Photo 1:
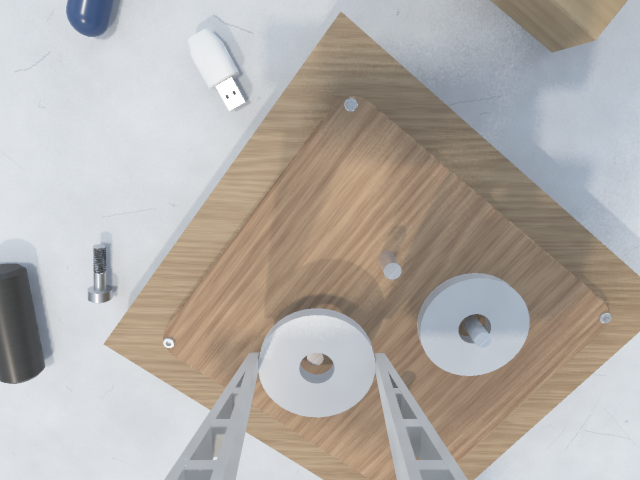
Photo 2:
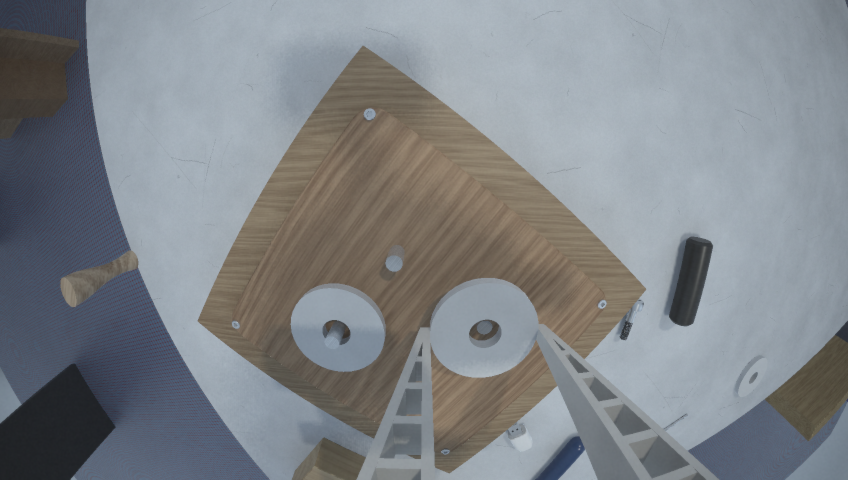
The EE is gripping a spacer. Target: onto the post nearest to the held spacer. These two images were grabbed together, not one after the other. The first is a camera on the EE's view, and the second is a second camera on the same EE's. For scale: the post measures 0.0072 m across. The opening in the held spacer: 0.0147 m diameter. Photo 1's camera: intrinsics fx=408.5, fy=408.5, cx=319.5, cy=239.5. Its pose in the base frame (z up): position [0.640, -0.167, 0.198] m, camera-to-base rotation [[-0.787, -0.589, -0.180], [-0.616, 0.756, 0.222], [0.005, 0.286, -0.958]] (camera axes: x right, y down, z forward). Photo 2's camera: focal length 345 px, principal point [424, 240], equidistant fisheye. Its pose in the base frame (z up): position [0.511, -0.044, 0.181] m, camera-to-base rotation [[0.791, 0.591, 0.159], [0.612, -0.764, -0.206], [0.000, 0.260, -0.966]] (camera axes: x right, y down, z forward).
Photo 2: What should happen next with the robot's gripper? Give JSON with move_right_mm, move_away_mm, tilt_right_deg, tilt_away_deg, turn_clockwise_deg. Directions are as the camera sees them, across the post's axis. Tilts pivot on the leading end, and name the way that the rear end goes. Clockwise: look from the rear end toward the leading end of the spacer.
{"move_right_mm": 0.6, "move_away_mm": 0.6, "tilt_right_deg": 0, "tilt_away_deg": 0, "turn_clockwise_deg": 0}
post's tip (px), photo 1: [315, 358]
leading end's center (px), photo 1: [316, 359]
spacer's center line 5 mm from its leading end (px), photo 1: [316, 366]
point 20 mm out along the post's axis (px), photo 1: [314, 388]
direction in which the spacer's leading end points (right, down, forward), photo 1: [-0.01, -0.29, 0.96]
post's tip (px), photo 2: [484, 327]
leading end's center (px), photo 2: [483, 327]
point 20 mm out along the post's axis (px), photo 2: [492, 351]
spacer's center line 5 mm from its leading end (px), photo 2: [484, 332]
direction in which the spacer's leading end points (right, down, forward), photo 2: [0.00, -0.26, 0.97]
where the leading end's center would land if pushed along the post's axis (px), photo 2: [483, 326]
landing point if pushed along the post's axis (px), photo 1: [316, 359]
